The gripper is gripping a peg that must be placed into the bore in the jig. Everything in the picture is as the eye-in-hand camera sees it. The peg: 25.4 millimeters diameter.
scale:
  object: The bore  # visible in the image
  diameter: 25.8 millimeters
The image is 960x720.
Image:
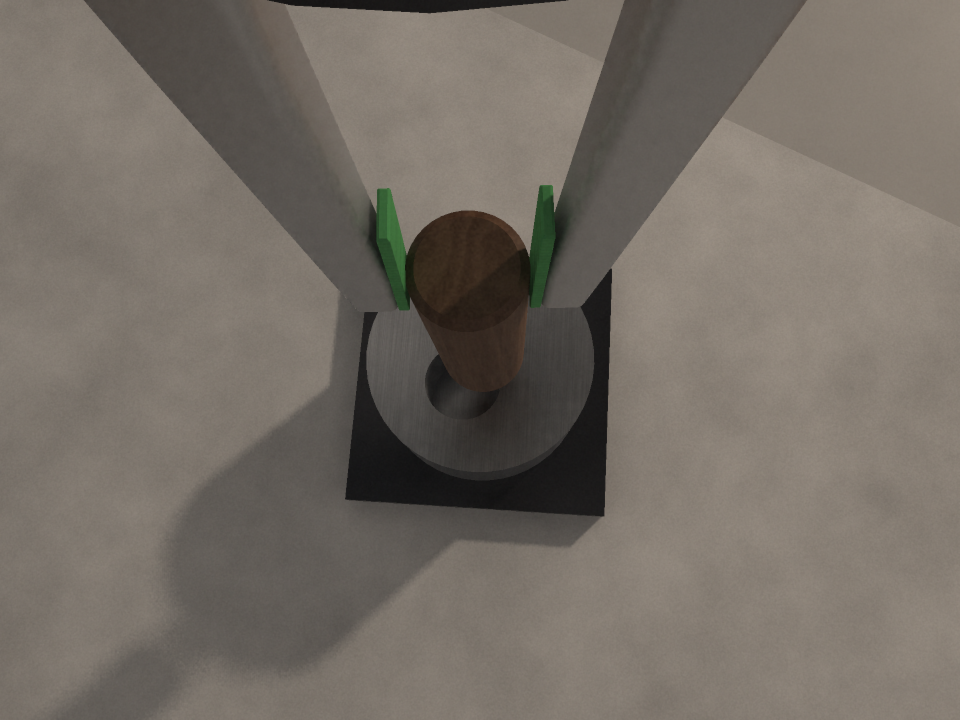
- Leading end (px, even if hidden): (483, 352)
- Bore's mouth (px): (462, 382)
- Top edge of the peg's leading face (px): (483, 319)
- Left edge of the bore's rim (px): (424, 382)
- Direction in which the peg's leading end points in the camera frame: [0.03, 0.18, 0.98]
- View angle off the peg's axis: 11°
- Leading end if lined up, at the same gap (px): (459, 369)
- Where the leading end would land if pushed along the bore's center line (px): (484, 366)

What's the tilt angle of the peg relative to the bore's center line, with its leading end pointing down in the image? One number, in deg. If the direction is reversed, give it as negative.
-3

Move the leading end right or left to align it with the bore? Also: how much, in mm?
Left, 7 mm

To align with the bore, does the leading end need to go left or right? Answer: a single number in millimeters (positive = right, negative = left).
-7

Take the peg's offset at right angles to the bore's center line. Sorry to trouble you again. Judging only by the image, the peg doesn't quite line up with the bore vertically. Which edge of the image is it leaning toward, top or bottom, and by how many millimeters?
Top, 5 mm

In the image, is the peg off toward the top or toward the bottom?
Top

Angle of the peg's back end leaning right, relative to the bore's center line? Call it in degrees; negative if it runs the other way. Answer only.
-1
